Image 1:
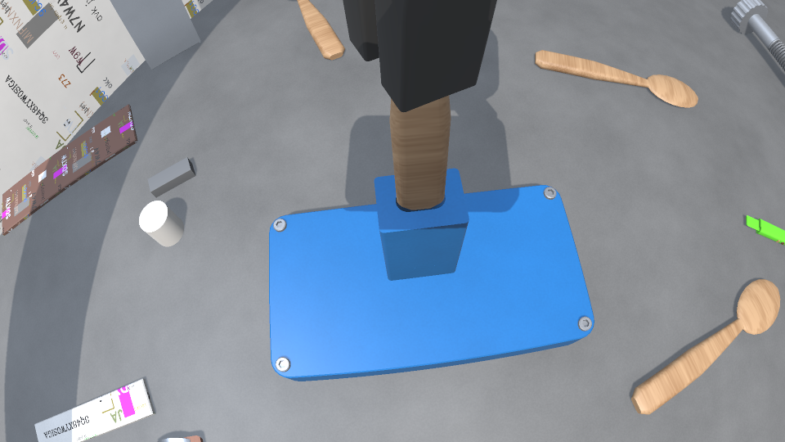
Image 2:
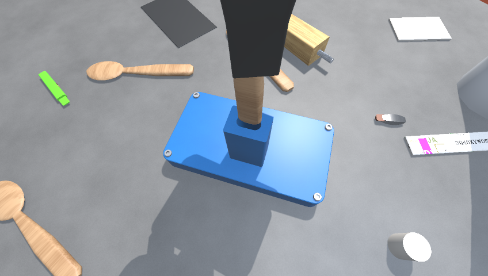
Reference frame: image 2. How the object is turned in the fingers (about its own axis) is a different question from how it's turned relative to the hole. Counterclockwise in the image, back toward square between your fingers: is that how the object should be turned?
Yes
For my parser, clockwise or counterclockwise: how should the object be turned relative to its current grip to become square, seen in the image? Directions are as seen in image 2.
counterclockwise
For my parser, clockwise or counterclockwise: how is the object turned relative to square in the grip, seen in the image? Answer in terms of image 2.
clockwise
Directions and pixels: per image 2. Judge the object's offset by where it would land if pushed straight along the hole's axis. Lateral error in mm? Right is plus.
1 mm
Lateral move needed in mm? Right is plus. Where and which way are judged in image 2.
-1 mm
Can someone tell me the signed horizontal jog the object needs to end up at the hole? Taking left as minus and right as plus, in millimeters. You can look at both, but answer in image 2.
-1 mm
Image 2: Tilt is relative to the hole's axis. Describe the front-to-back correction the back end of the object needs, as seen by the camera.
Leaning away from the camera
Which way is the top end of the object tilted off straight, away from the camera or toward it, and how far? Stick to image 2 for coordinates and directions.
Toward the camera, 3 degrees
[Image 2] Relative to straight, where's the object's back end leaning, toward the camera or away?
It's leaning toward the camera.
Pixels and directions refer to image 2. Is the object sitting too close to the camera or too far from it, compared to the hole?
Too far
